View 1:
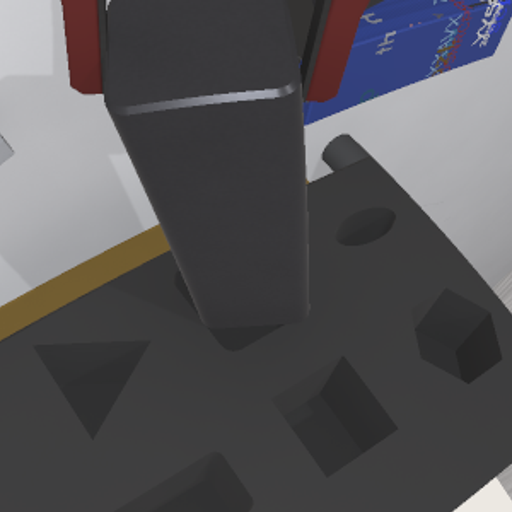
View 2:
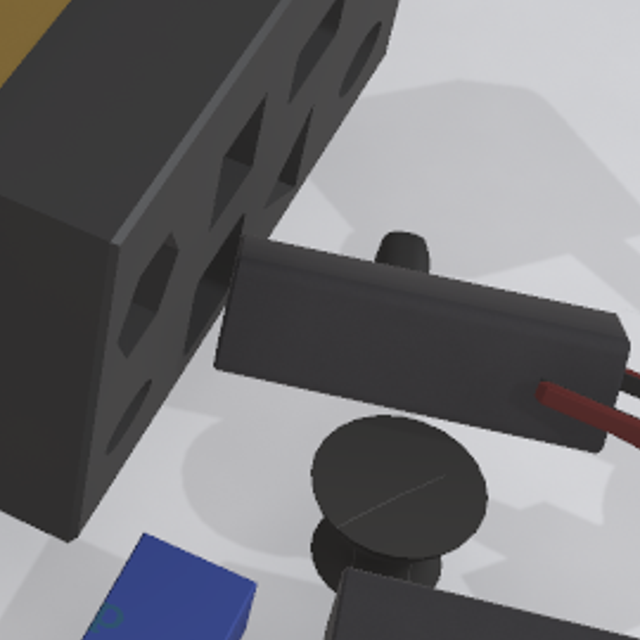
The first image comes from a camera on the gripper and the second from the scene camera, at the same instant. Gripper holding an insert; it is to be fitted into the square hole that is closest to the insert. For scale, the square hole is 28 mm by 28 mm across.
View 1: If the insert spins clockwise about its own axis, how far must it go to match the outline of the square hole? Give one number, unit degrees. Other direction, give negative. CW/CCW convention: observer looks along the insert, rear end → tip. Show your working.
Across its tip, its midline runs from [203, 281] to [302, 274]
Matched to the square hole, that would run from [212, 305] to [292, 250]
So it's rolled about 33° clockwise
=> -33
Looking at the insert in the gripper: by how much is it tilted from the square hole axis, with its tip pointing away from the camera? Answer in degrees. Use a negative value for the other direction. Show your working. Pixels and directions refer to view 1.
Tip at [252, 277]
50 mm back along its center line: [230, 170]
If it were straight, that would be at [287, 143]
The difference has a component of 34.0 px nearer to the camera
At about 3.59 px/mm, that's 34.0 / 3.59 = 9.5 mm
Its rear end leans asin(9.5 / 50) = 11° that way, so its tip points further from the camera
=> +11
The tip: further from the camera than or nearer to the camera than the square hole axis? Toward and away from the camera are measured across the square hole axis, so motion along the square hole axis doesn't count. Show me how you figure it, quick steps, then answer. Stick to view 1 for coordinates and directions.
View 1: tip at [252, 277], square hole at [241, 291]
View 2: tip at [227, 300], square hole at [214, 285]
Let g be the gap along the axis, d the offset away from view 1's camera, and s the offset to the right in view 1
s ≈ 1.9 mm
In view 1 it looks 4.1 mm out along the axis: 0.54 g + 0.84 d - 0.01 s = 4.1
In view 2 it looks 4.1 mm out along the axis: 0.98 g - 0.19 s = 4.1
Solving: g = 4.6 mm, d = 2.0 mm
=> Further
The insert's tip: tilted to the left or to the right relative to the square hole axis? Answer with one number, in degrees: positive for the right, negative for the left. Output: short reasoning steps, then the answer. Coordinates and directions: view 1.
Tip at [252, 277]
50 mm back along its center line: [230, 170]
If it were straight, that would be at [287, 143]
The difference has a component of 48.9 px to the left
At about 5.18 px/mm, that's 48.9 / 5.18 = 9.4 mm
Its rear end leans asin(9.4 / 50) = 11° that way, so its tip points to the right
=> +11
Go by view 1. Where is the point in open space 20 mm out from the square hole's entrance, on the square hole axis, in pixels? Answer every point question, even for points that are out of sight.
[252, 247]
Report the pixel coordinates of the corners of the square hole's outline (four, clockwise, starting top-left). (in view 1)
[167, 276], [252, 232], [314, 307], [229, 356]
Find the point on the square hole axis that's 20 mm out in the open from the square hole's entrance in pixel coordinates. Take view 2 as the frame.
[292, 319]
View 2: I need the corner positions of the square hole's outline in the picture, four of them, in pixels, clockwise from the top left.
[246, 206], [230, 286], [181, 363], [196, 284]
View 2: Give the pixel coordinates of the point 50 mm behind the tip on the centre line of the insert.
[442, 347]
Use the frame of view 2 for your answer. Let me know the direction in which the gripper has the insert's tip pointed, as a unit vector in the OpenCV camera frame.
[-0.97, -0.21, 0.12]
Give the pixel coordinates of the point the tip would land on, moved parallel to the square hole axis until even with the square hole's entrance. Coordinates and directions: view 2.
[209, 292]
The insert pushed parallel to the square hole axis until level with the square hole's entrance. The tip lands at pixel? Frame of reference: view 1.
[250, 286]
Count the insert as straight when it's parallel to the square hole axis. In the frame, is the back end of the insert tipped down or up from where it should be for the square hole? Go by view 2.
up
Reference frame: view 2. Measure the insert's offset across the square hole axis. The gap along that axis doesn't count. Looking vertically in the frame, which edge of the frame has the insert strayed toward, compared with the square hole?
The bottom edge
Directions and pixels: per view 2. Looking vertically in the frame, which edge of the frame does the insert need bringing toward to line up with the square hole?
The top edge
